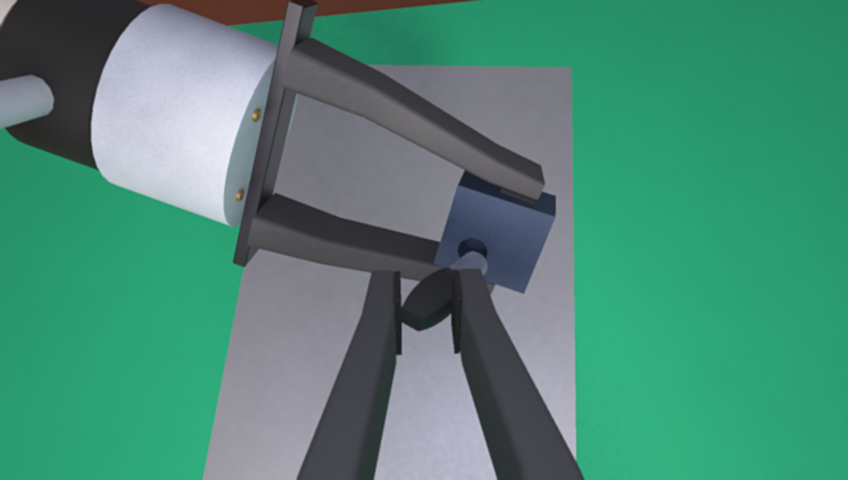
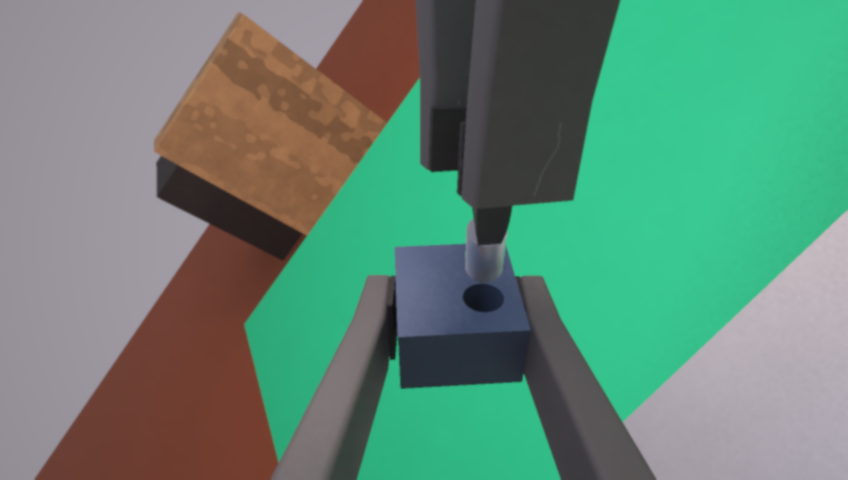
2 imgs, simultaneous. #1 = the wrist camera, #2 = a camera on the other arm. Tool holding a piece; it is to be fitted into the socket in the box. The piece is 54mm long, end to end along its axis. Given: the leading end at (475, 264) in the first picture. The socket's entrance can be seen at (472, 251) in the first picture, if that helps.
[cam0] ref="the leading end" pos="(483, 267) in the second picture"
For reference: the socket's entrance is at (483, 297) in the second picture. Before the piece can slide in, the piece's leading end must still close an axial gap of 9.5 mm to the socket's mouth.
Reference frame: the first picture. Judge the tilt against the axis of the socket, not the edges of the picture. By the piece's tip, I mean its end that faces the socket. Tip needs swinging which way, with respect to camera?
Toward the camera.
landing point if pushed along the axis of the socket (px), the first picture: (478, 253)
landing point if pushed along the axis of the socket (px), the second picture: (481, 291)
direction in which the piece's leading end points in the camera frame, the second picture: [0.04, 0.59, 0.81]
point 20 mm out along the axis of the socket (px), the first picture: (465, 275)
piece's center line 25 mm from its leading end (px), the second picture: (488, 212)
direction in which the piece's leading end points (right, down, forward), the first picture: [0.45, -0.28, 0.85]
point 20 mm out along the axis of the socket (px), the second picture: (487, 243)
